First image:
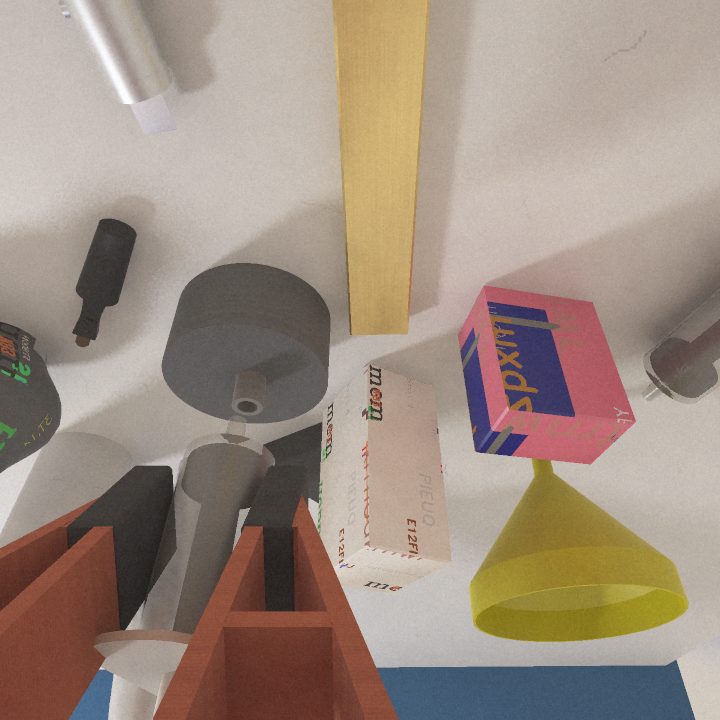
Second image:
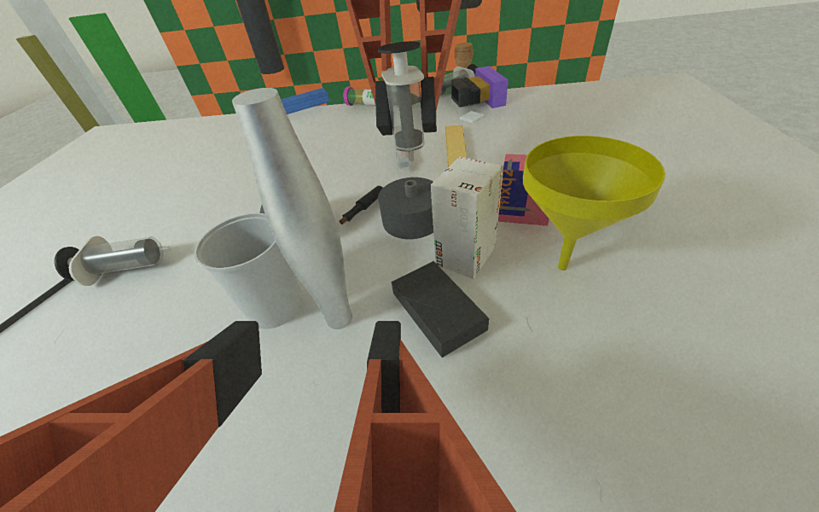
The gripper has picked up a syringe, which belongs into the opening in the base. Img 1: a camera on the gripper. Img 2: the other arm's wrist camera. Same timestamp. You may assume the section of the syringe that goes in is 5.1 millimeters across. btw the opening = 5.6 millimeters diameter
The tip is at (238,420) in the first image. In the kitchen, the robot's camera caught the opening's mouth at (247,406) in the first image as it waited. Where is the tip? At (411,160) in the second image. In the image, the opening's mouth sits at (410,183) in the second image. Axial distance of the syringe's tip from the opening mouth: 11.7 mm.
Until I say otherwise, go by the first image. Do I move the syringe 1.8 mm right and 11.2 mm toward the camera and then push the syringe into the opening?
Not yet. That move goes the wrong way. Swing the syringe's tail end 4° away from the camera, pivoting on its tip. Move the syringe 1.8 mm right and 11.2 mm away from the camera. Then push it straight in.
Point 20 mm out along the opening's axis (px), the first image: (237,472)
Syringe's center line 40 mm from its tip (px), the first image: (205,581)
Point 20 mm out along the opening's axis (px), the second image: (407,158)
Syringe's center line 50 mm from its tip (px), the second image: (403,85)
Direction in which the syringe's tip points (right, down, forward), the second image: [0.11, 0.77, 0.62]
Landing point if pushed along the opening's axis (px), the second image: (412,174)
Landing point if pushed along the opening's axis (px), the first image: (244,382)
